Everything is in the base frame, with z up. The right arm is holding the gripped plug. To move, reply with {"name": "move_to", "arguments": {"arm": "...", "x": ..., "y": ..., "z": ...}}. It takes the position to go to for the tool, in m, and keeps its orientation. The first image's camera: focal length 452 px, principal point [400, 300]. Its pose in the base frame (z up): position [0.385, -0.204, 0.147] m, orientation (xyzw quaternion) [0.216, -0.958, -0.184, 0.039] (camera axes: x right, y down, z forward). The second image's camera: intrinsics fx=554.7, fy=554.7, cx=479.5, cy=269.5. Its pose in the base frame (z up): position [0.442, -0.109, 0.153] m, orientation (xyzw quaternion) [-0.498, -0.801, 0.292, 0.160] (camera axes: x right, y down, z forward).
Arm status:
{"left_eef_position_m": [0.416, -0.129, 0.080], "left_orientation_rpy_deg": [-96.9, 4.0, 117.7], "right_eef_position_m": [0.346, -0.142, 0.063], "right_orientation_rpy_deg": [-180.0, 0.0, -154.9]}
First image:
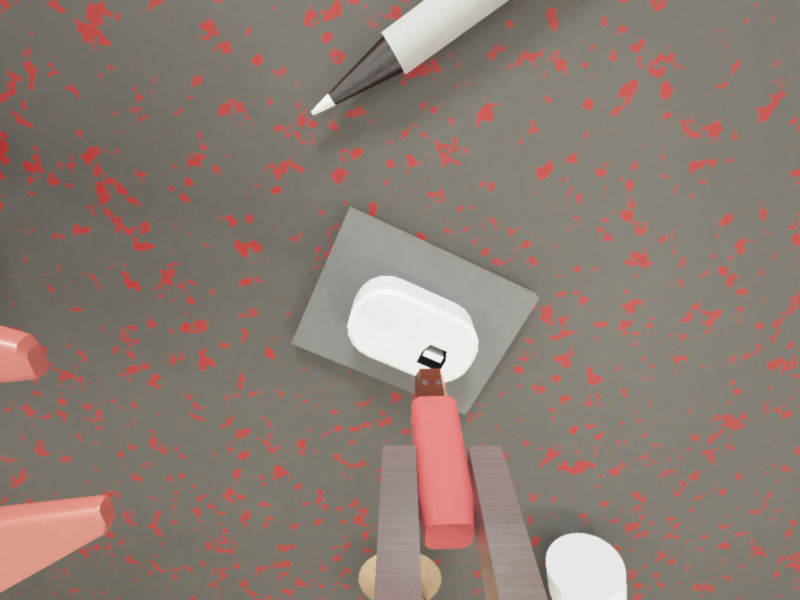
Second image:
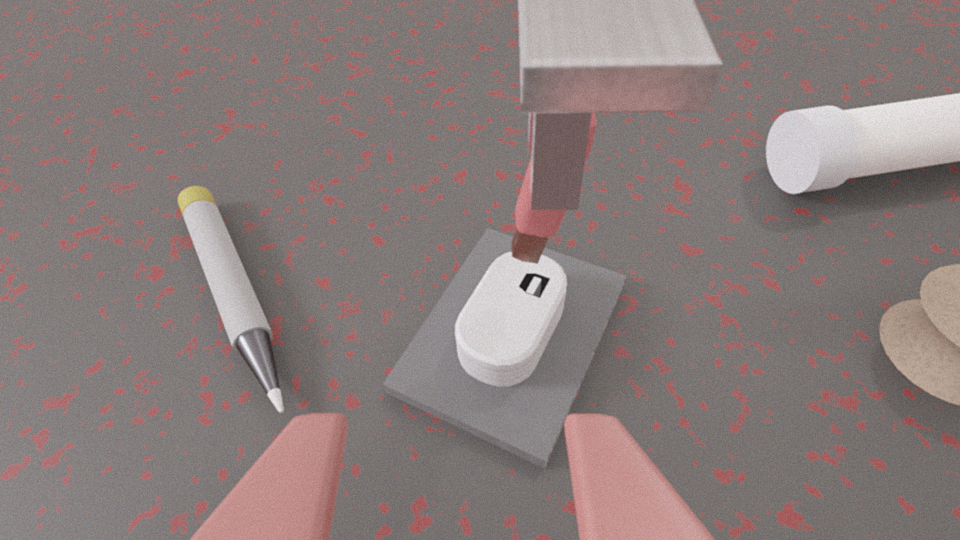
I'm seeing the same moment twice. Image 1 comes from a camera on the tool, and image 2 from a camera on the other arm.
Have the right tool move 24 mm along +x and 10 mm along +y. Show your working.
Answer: Now at [0.346, -0.142, 0.063]
Move by [0.024, 0.010, 0.000]
x: 0.346 + 0.024 = 0.370
y: -0.142 + 0.010 = -0.132
z: 0.063 + 0.000 = 0.063
=> {"name": "move_to", "arguments": {"arm": "right", "x": 0.370, "y": -0.132, "z": 0.063}}
